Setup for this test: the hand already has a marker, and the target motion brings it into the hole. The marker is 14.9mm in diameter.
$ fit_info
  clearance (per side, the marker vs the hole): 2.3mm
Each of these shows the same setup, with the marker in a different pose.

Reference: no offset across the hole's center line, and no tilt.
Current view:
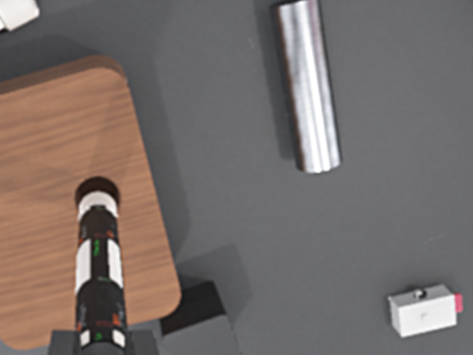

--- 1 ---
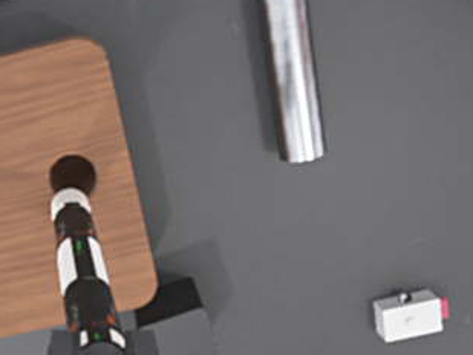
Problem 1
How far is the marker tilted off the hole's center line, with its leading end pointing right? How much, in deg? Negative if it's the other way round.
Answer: -6
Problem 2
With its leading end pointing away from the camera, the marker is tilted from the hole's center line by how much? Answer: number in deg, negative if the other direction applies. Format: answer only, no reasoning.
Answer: -4
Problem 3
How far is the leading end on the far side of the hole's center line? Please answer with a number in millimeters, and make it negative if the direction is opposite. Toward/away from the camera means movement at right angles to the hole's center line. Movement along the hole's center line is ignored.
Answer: 10.1
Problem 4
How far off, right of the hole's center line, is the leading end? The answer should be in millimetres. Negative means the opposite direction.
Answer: -0.1
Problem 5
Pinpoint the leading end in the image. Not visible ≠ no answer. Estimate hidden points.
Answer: (69, 205)
